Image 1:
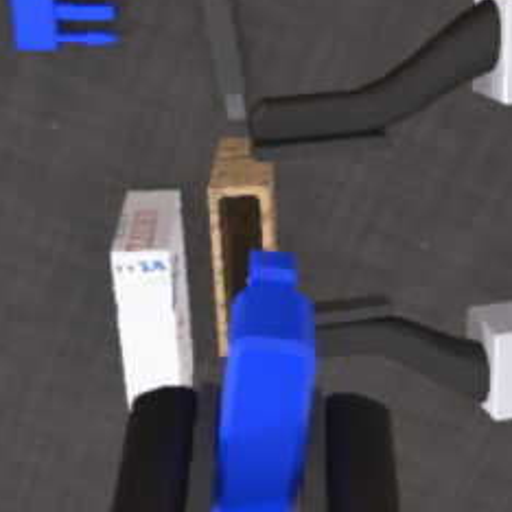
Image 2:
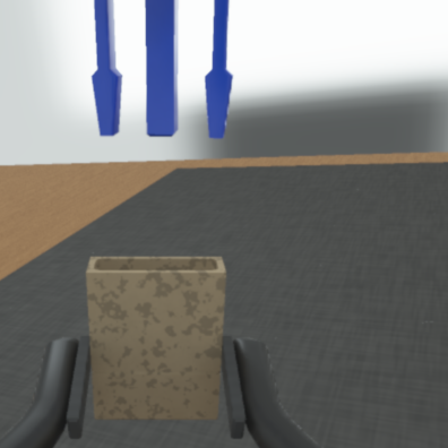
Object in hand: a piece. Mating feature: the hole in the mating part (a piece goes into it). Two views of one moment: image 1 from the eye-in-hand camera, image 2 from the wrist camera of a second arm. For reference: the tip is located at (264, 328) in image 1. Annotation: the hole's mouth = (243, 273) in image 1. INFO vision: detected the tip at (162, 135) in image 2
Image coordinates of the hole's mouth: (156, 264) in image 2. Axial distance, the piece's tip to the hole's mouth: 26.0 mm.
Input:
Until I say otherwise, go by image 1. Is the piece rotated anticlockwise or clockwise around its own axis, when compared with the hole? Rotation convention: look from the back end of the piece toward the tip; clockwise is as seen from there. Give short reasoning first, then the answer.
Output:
Across its tip, its midline runs from (243, 326) to (285, 331)
Matched to the hole, that would run from (243, 329) to (285, 328)
So it's rolled about 9° clockwise
Answer: clockwise
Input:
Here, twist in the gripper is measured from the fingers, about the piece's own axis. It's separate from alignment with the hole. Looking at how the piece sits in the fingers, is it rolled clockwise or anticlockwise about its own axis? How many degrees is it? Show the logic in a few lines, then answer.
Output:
Across its tip, its midline runs from (243, 326) to (285, 331)
Square in the fingers, that would run from (243, 328) to (285, 329)
So it's rolled about 4° clockwise
Answer: 4° clockwise
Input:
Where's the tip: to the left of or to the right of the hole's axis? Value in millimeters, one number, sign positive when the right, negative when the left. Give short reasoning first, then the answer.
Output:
Tip at (264, 328), hole at (243, 273)
Gap along the axis ≈ 26.0 mm
Pushed straight in, it lands at (267, 265)
Its miss has a component of 22.9 px to the right
Scale that way ≈ 6.46 px/mm
Offset = 22.9 / 6.46 = 3.5 mm
Answer: 3.5
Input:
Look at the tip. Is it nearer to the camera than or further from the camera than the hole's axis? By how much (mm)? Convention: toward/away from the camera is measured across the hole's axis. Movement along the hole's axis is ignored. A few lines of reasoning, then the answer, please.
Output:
Image 1: tip at (264, 328), hole at (243, 273)
Image 2: tip at (162, 135), hole at (156, 264)
Let g be the gap along the axis, d the offset away from image 1's camera, and s the offset to the right in image 1
s ≈ 3.5 mm
In image 1 it looks 7.0 mm out along the axis: 0.33 g + 0.94 d - 0.03 s = 7.0
In image 2 it looks 22.9 mm out along the axis: 0.93 g + 0.05 d - 0.35 s = 22.9
Solving: g = 26.0 mm, d = -1.6 mm
Answer: 1.6 mm nearer
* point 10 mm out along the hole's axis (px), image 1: (241, 296)
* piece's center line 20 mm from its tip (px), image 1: (261, 395)
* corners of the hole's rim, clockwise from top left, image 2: (96, 258), (215, 258), (219, 270), (93, 270)
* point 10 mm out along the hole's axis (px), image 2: (156, 216)
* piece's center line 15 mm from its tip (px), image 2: (162, 41)
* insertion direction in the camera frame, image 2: [0.00, 0.90, 0.43]
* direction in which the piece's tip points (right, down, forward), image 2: [0.01, 0.90, 0.43]
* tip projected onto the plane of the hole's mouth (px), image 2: (161, 271)
